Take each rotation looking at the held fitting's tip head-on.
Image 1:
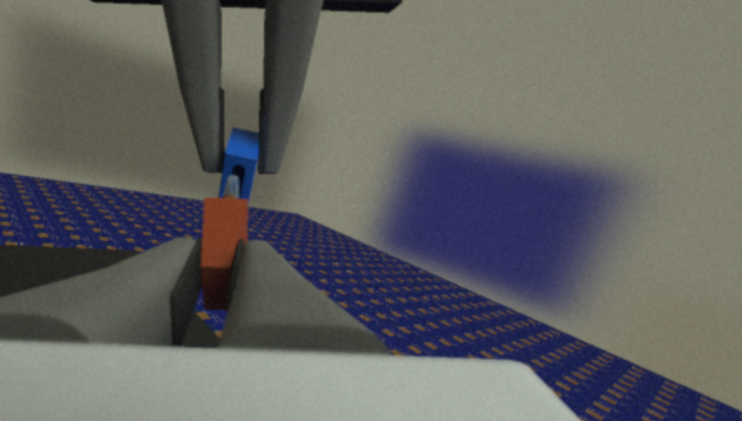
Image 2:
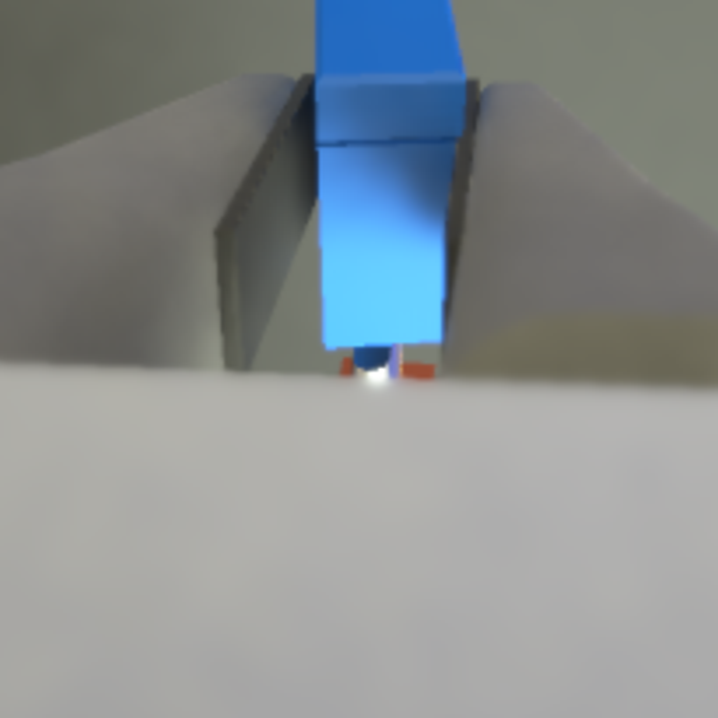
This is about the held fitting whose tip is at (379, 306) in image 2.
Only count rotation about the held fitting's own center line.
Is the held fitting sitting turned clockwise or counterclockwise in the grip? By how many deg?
0°

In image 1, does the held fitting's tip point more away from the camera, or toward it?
away
